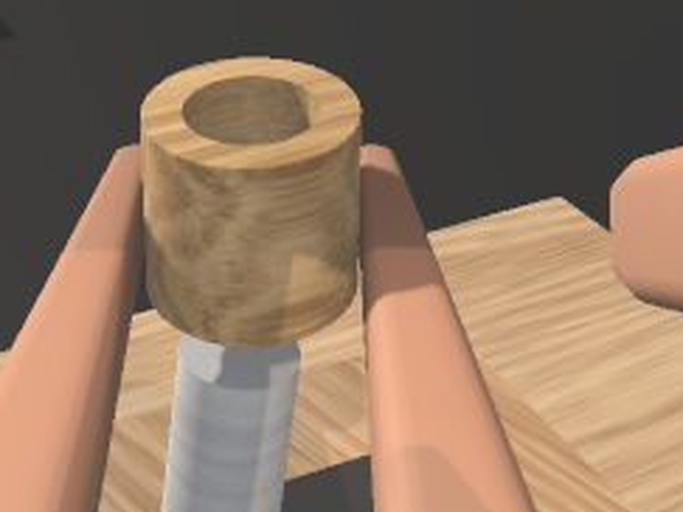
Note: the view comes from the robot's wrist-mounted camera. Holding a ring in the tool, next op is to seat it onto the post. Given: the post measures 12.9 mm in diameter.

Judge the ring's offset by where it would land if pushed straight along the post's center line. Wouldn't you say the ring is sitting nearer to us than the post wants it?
No

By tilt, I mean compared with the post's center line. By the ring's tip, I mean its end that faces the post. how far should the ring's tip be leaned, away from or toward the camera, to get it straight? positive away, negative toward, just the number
-2.4°

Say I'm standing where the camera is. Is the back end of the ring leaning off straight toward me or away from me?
Toward

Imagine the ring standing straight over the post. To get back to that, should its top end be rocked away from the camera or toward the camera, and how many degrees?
Away from the camera, 2.4 degrees.

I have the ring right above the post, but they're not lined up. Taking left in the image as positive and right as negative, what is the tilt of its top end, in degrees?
6.5°

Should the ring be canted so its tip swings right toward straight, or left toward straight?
Left

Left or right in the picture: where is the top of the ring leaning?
Left
